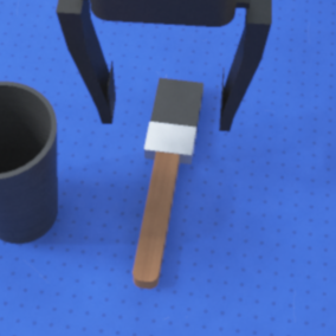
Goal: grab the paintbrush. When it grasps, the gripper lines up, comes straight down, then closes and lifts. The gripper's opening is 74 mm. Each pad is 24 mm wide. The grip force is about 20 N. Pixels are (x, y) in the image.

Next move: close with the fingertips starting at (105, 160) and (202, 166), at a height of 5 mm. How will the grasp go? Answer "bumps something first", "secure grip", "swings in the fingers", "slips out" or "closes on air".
secure grip
